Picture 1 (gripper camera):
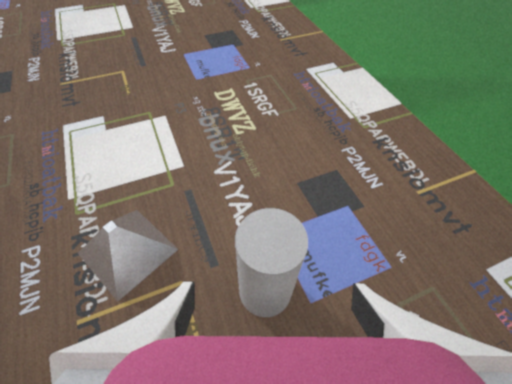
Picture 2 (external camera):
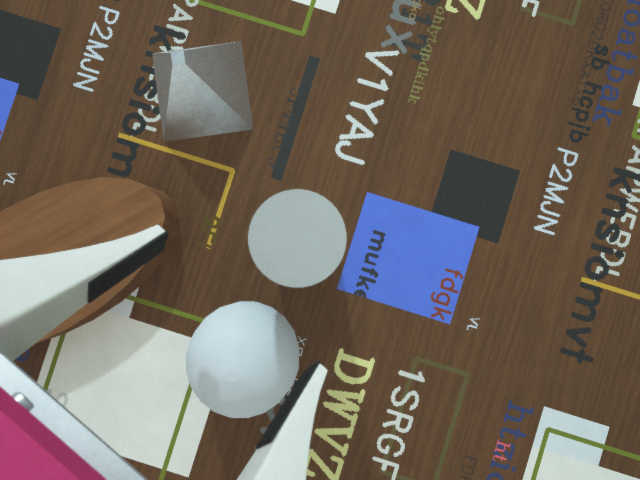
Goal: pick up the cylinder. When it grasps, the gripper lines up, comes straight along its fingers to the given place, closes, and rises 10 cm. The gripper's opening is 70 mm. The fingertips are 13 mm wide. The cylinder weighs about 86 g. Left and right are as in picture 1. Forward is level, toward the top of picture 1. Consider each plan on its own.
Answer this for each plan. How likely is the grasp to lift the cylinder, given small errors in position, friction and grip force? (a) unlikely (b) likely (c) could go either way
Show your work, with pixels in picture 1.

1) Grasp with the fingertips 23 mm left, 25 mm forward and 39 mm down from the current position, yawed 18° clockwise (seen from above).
Open fingertips: [176, 256] and [285, 293]
Their height above the table: 50 mm
Way in: a finger hits the cylinder at [288, 285].
Answer: a

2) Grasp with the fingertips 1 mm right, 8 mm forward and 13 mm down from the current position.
Open fingertips: [202, 287] and [343, 288]
Their height above the table: 77 mm
Way in: clear.
Between the pads: nothing. They close 1 mm short of it.
Answer: a

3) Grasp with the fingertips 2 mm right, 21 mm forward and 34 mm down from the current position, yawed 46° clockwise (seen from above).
Open fingertips: [232, 237] and [318, 324]
Their height above the table: 56 mm
Way in: clear.
The fingers overlap it by 24 mm from their tips.
Width at the pads: 37 mm
Once gripped, the pads press on it about 10° from head-on.
Weight: about 86 g
Center of mass: [267, 268]
The pads can hold that.
Answer: b

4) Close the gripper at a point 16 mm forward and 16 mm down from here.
Open fingertips: [203, 273] and [338, 275]
Their height above the table: 74 mm
Way in: clear.
The fingers overlap it by 7 mm from their tips.
They meet a corner or a slope.
That's too steep for friction to hold.
Answer: a

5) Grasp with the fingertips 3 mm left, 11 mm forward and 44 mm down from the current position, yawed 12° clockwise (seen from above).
Open fingertips: [204, 288] and [322, 313]
Their height above the table: 46 mm
Way in: clear.
The fingers overlap it by 3 mm from their tips.
They meet a corner or a slope.
That's too steep for friction to hold.
Answer: a
